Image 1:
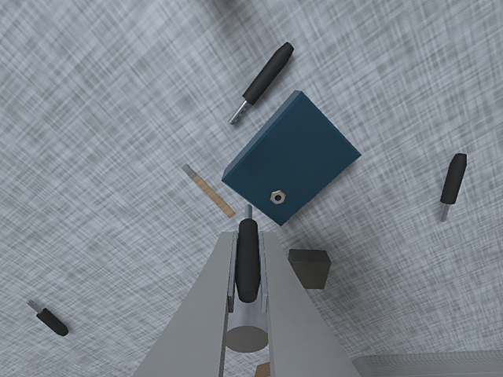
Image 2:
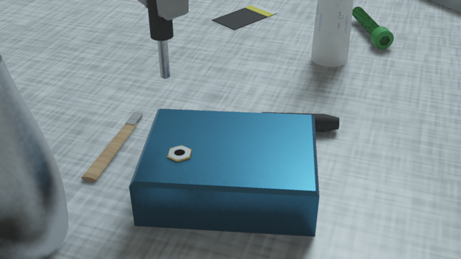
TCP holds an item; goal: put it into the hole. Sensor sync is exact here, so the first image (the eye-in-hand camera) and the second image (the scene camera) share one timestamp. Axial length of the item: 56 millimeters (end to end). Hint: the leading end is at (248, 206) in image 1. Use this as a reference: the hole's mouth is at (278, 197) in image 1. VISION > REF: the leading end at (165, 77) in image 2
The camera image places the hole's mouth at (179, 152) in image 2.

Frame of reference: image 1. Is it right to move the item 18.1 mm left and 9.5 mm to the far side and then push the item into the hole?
Not yet. That move goes the wrong way. Move the item 18.1 mm right and 9.5 mm to the far side. Then guide it straight in.
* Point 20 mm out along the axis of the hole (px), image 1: (282, 214)
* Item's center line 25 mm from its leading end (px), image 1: (248, 235)
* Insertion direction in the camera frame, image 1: [-0.01, -0.43, 0.90]
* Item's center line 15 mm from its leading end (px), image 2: (162, 43)
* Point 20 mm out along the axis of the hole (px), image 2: (176, 109)
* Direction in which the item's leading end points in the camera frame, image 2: [0.01, 0.83, 0.56]
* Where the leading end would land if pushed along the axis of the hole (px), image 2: (169, 125)
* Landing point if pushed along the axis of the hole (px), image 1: (248, 188)
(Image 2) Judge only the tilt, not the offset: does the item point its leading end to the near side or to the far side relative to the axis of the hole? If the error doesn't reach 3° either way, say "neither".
neither
